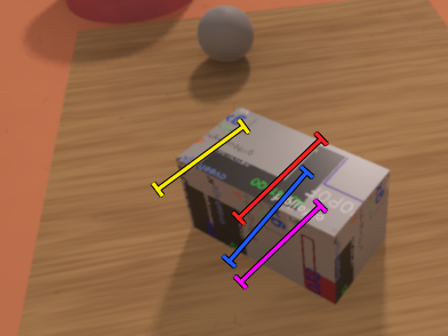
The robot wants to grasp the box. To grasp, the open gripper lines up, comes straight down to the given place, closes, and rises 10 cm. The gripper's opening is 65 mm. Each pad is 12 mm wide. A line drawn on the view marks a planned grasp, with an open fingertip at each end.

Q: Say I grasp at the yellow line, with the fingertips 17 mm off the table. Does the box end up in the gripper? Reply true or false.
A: false
